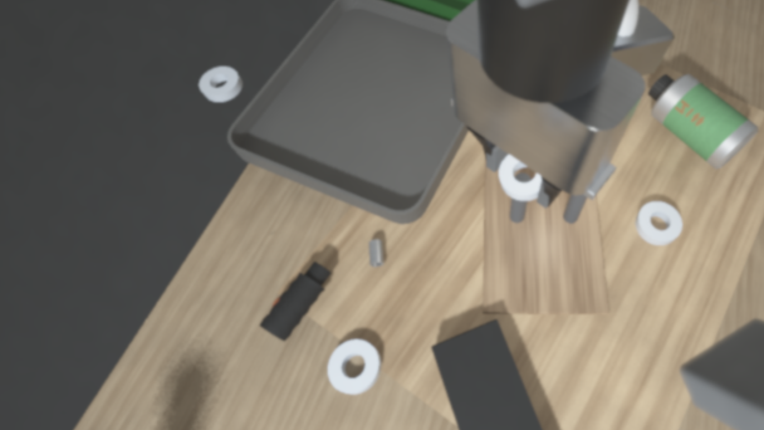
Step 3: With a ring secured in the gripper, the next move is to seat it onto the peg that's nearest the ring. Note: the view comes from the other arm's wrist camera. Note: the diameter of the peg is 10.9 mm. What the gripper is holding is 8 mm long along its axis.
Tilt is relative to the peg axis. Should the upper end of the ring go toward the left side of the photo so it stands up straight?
No
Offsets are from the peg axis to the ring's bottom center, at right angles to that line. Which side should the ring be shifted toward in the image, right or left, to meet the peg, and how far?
Left, 2 mm
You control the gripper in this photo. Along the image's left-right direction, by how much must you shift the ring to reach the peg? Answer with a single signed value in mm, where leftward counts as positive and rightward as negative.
+2 mm
